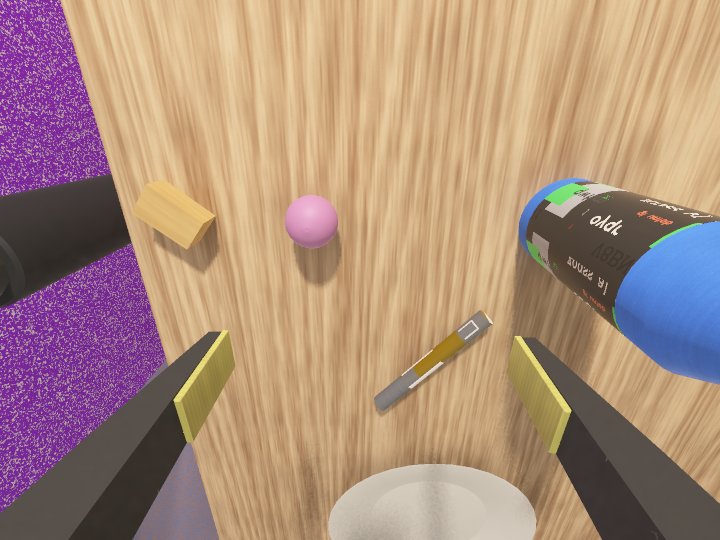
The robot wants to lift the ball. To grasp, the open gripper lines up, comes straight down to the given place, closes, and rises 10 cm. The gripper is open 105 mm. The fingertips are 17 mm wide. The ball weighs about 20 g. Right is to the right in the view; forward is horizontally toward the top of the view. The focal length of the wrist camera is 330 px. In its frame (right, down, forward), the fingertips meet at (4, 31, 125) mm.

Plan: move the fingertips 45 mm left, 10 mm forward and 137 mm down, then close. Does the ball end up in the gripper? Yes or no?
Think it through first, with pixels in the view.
Open fingertips: (241, 222) and (380, 223)
Their height above the table: 23 mm
Way in: clear.
The fingers overlap it by 17 mm from their tips.
Width at the pads: 38 mm
Once gripped, the pads press on it about 10° from head-on.
Weight: about 20 g
Center of mass: (311, 222), 1 mm horizontally from the middle of where it's gripped
The pads can hold that.
Answer: Yes

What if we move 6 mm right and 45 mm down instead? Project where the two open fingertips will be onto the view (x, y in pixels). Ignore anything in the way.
(278, 292) and (487, 295)

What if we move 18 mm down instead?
(248, 322) and (494, 327)

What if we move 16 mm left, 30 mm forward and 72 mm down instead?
(245, 220) and (439, 222)

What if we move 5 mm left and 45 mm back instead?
(236, 430) and (477, 437)

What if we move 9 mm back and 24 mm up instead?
(209, 416) and (532, 425)

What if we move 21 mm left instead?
(178, 347) and (452, 352)

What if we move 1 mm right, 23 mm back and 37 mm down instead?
(268, 340) and (475, 344)

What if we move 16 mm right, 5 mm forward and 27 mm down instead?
(289, 302) and (526, 306)
